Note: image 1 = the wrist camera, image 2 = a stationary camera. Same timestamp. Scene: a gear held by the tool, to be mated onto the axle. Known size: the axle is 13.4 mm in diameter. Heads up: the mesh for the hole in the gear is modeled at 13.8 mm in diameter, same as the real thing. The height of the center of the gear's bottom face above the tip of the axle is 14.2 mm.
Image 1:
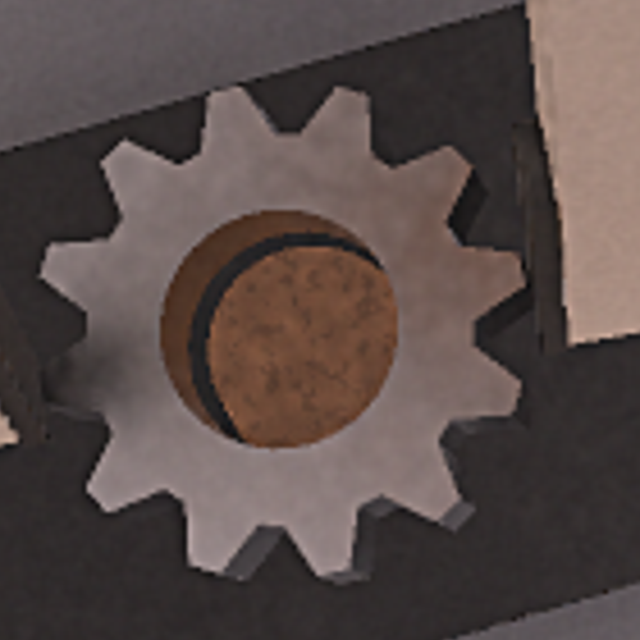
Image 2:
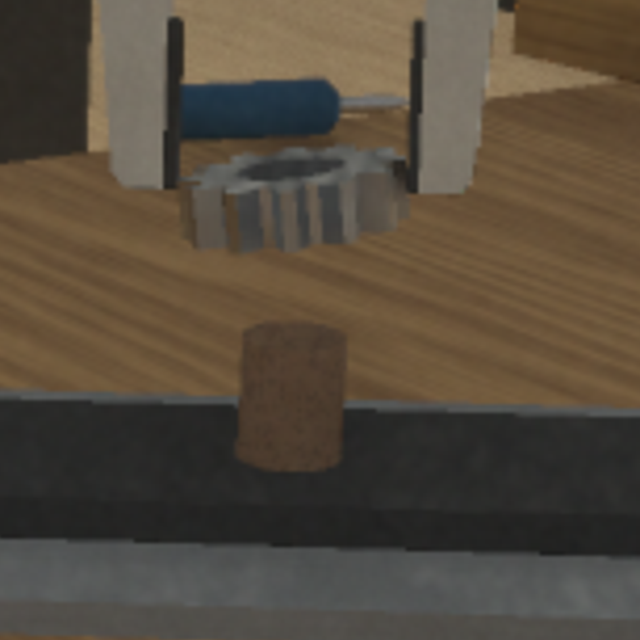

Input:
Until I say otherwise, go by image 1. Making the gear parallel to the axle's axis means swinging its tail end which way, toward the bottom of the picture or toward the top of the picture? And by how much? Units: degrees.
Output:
1 degree down
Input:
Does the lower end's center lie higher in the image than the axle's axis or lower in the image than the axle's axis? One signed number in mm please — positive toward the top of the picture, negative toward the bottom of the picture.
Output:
-1.5
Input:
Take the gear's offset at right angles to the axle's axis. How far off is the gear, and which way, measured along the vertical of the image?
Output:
1.5 mm toward the bottom
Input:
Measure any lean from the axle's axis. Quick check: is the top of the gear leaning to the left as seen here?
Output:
Yes.
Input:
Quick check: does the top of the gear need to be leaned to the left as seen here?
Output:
No.
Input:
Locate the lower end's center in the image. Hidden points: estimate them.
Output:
(302, 346)
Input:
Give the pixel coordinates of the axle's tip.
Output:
(313, 350)
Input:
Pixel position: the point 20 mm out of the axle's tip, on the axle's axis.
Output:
(304, 308)
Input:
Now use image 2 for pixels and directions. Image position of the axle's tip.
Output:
(295, 335)
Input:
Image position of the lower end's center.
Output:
(296, 228)
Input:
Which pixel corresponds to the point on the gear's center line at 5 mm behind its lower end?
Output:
(292, 188)
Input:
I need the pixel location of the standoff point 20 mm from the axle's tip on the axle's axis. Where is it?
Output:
(303, 180)
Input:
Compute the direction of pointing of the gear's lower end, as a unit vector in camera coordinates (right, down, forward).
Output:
[0.12, 0.94, 0.33]
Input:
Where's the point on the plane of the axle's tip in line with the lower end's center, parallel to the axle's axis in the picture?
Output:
(290, 338)
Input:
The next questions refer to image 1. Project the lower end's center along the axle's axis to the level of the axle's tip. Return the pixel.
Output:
(309, 373)
